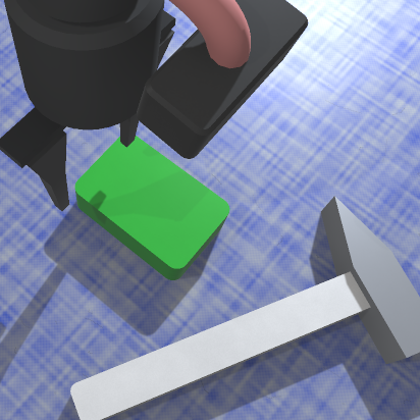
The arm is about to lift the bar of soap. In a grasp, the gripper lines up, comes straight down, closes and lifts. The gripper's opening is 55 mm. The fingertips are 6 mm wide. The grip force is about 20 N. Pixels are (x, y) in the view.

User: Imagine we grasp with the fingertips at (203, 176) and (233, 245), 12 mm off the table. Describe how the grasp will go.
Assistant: It slips out as the fingers close.
